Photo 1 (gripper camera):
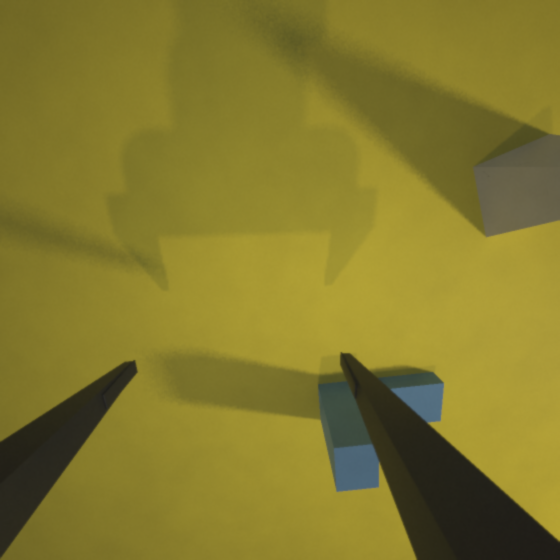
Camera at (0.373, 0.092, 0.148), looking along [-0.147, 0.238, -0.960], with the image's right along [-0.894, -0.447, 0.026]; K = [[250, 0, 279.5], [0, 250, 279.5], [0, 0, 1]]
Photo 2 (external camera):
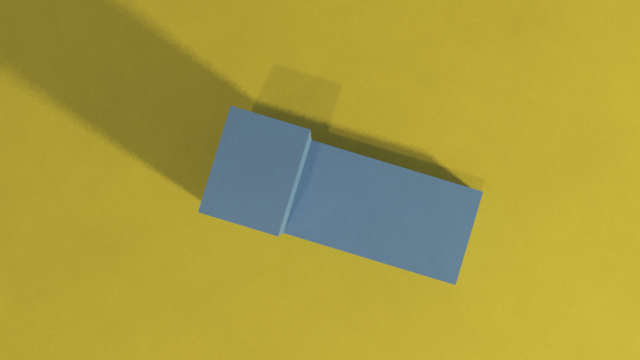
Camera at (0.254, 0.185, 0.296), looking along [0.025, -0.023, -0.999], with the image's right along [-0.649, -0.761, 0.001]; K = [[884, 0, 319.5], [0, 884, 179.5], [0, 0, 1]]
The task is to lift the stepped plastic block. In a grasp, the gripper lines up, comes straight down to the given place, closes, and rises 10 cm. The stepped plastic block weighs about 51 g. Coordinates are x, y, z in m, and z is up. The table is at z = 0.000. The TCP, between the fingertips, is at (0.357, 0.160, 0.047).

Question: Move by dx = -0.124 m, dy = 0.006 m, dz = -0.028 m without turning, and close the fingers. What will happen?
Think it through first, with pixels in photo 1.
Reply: Open fingertips: (345, 419) and (488, 413)
Their height above the table: 0.019 m
Way in: a finger hits the stepped plastic block at (359, 467).
Answer: A finger hits the stepped plastic block on the way in.
